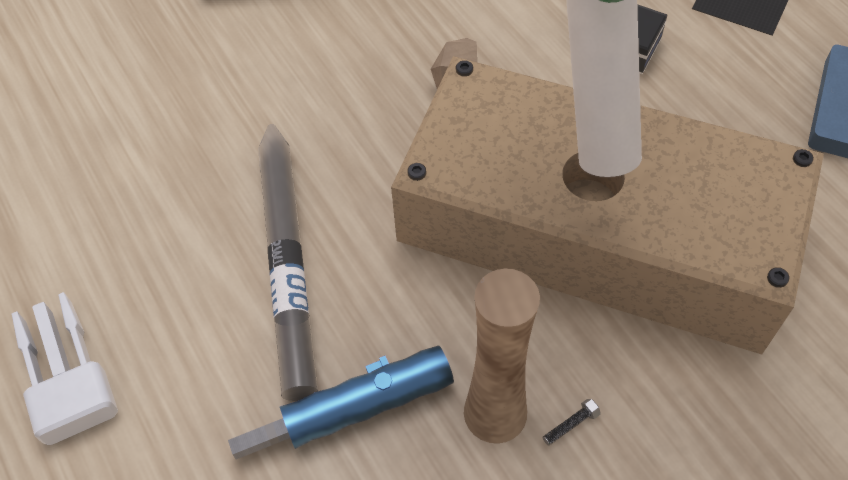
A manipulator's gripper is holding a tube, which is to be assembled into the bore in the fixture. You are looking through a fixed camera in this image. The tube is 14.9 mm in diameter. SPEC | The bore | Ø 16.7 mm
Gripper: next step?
Swing the tube's tail end 13.2° right and 17.8° closer to the camera, pivoting on its lower end. Move the tube 3 mm left and 11 mm farther from the camera. Then push it straight in.
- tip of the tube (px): (610, 158)
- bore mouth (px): (593, 175)
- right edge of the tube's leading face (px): (641, 159)
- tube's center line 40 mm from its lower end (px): (601, 5)
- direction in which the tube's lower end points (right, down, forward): [0.17, 0.78, 0.60]
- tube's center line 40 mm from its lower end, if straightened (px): (637, 43)
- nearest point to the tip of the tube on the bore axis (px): (605, 120)
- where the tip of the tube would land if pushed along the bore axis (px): (597, 212)
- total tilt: 22.1°
